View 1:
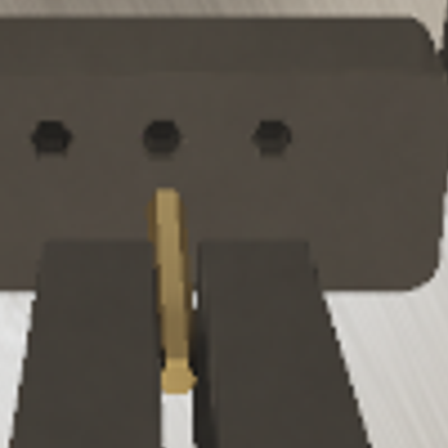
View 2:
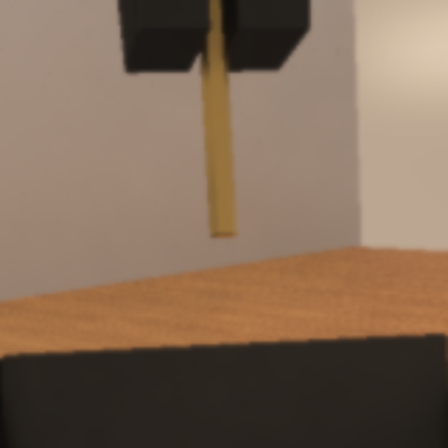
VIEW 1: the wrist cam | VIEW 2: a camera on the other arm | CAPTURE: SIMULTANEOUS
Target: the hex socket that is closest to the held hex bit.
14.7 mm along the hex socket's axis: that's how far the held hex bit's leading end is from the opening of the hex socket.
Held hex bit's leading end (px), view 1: (165, 204)
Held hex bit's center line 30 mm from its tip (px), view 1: (176, 369)

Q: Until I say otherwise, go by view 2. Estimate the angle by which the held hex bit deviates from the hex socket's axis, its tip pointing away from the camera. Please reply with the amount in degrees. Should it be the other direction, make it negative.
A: 0
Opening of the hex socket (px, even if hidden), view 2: (229, 345)
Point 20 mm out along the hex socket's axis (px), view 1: (167, 229)
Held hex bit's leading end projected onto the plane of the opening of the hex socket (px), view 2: (229, 345)
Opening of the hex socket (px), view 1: (161, 140)

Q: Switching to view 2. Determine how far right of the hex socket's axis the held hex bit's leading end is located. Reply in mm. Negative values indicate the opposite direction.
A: 0.0
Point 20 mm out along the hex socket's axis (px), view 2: (221, 197)
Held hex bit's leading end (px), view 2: (223, 236)
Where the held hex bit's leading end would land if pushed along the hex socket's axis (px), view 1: (161, 140)
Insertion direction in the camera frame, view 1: [-0.01, -0.51, 0.86]

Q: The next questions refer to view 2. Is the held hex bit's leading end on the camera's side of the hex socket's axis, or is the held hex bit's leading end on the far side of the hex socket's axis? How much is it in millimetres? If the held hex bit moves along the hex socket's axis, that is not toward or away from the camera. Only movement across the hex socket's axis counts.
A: 0.0 mm
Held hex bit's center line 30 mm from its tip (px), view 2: (211, 13)

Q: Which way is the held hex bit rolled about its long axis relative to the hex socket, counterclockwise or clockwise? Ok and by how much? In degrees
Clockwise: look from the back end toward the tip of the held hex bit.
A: Hard to tell from this view: probably between 22 degrees clockwise and 10 degrees counterclockwise. I'd look again from closer, or from another side.
